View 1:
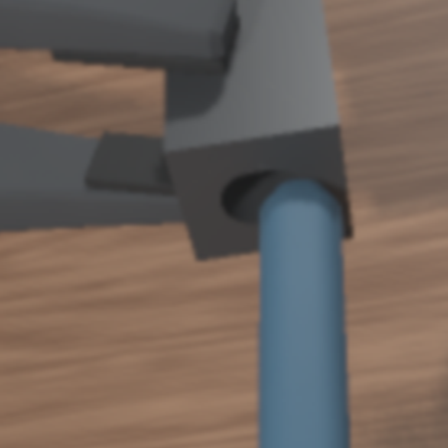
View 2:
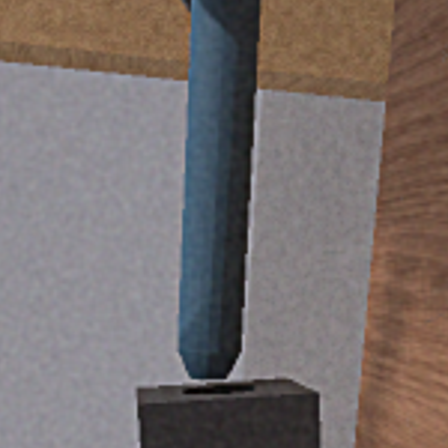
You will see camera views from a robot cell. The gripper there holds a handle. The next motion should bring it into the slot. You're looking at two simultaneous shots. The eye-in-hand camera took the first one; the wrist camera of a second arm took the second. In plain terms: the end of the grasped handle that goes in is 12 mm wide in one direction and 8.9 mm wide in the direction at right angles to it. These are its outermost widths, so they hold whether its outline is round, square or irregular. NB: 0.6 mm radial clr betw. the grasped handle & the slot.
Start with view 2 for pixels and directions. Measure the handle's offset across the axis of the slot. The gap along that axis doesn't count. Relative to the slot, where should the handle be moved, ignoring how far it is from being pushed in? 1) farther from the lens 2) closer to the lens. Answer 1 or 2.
2
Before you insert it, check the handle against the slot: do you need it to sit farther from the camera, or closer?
Closer
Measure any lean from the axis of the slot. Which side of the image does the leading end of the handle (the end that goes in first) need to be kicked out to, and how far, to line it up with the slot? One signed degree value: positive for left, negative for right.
-6°
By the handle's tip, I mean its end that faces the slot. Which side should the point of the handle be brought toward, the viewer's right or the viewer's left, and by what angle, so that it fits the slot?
The viewer's right, 6°
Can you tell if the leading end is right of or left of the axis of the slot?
left
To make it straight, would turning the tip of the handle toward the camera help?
Yes
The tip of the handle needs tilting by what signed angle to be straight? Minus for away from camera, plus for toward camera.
+4°
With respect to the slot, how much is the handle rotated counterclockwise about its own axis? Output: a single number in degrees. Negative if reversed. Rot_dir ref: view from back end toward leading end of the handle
-7
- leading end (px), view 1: [300, 192]
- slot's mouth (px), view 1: [263, 197]
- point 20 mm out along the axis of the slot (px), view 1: [270, 295]
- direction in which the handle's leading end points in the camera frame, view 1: [-0.01, -0.86, 0.52]
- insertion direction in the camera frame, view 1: [-0.07, -0.79, 0.61]
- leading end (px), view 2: [208, 377]
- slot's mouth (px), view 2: [219, 389]
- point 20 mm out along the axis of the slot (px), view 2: [210, 238]
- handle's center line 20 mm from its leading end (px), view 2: [215, 231]
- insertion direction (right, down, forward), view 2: [0.06, 0.99, 0.15]
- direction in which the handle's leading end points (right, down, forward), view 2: [-0.06, 0.98, 0.21]
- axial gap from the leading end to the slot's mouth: 1 mm
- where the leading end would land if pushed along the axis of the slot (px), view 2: [208, 386]
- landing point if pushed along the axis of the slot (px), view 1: [299, 186]
